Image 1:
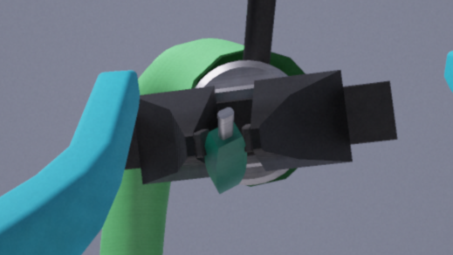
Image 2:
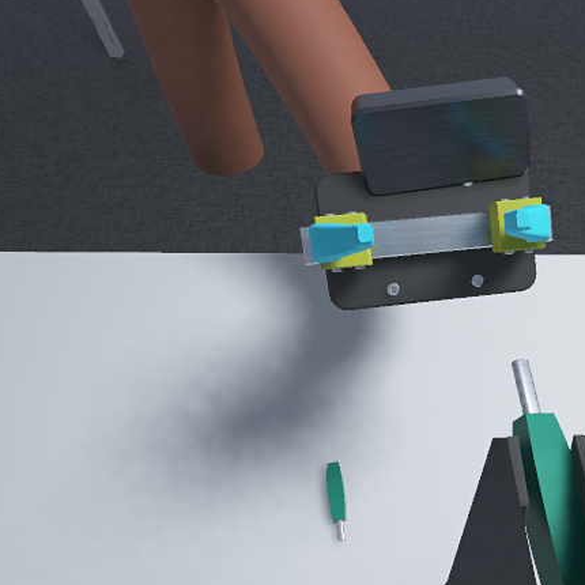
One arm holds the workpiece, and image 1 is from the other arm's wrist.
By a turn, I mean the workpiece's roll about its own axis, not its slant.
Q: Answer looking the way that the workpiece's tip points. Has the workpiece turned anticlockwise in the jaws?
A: no
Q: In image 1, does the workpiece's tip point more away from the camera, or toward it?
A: toward
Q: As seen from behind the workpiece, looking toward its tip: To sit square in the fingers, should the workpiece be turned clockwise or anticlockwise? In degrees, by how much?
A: anticlockwise, 24.6 degrees
